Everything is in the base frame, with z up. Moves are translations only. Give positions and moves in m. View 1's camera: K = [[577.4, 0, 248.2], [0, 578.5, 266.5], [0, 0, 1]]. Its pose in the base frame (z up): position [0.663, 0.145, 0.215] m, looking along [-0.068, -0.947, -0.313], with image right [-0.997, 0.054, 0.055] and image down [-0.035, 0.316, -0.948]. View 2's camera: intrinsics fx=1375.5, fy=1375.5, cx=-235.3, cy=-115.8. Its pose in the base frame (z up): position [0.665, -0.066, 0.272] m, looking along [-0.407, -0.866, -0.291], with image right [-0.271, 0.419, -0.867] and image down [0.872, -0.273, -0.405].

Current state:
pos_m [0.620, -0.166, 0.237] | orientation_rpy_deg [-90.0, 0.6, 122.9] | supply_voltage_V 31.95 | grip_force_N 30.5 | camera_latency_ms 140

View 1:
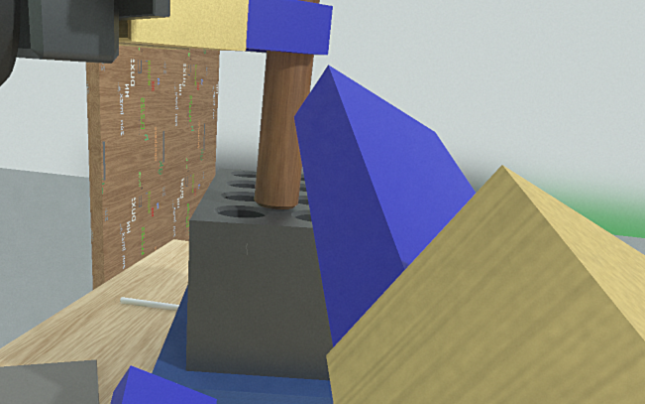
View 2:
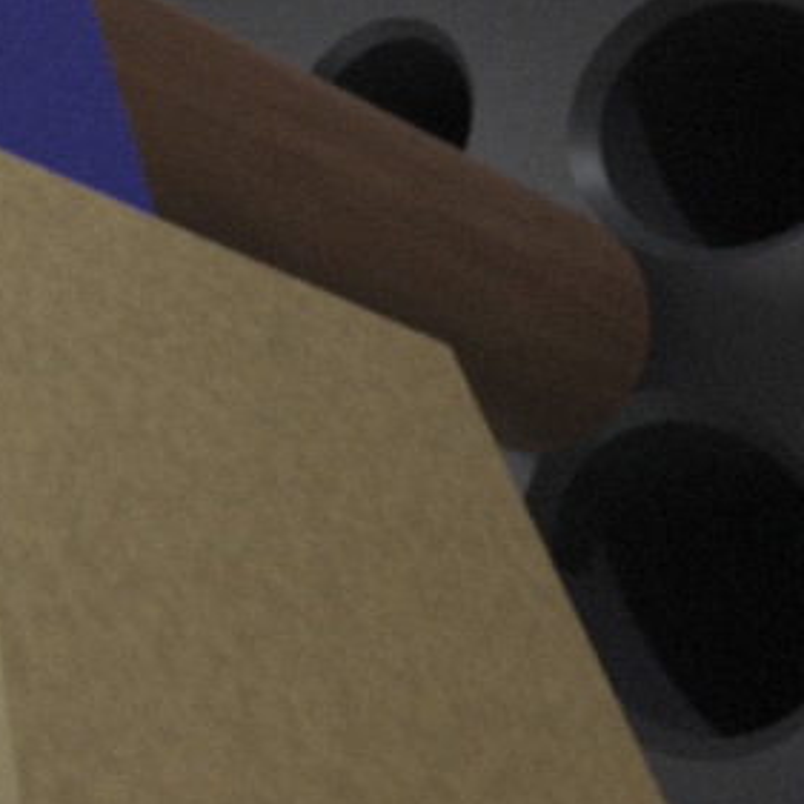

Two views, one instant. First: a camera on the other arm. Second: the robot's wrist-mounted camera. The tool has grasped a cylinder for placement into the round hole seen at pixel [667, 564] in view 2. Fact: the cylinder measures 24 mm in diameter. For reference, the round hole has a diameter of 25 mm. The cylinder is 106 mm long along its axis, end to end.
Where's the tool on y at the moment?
-0.166
